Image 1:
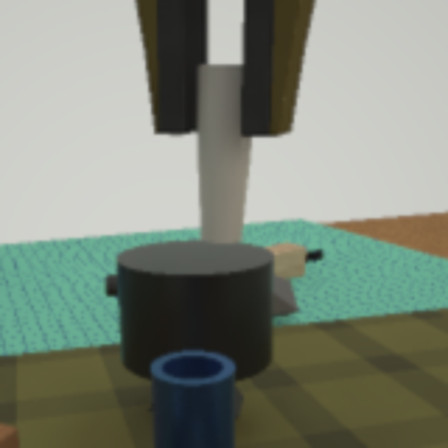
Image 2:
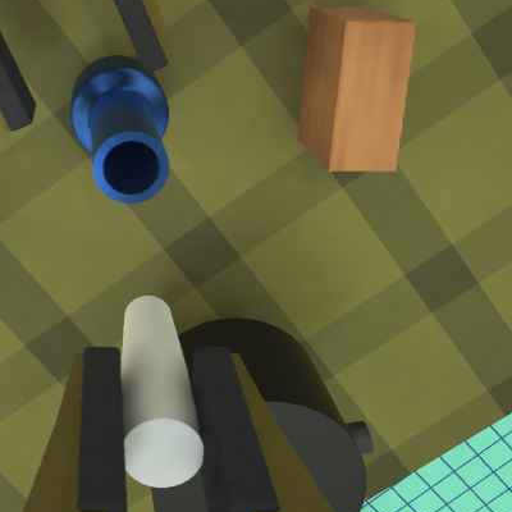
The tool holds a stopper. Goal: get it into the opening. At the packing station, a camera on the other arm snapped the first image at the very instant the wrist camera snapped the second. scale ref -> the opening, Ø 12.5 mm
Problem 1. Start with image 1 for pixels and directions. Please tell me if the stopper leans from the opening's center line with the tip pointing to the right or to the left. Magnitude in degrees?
2.1° left

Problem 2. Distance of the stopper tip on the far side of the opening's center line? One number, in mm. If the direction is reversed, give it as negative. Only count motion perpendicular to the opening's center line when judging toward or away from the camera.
22.7

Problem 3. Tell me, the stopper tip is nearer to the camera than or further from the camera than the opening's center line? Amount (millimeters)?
22.7 mm further
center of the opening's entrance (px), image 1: (192, 366)
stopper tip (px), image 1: (221, 239)
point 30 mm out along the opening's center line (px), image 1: (190, 217)
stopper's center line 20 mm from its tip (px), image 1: (224, 148)
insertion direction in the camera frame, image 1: [0.03, 0.97, 0.26]
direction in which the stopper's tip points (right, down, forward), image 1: [-0.01, 0.96, 0.27]
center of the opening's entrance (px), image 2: (131, 168)
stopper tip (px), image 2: (147, 316)
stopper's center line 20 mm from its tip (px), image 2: (154, 380)
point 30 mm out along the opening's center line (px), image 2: (143, 226)
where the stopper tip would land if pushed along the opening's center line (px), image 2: (138, 264)
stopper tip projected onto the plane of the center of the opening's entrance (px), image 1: (221, 328)

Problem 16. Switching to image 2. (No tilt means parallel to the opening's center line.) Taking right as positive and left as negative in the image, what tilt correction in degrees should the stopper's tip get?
-2.2°

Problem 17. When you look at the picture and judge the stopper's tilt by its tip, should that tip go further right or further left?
The tip should go further left.
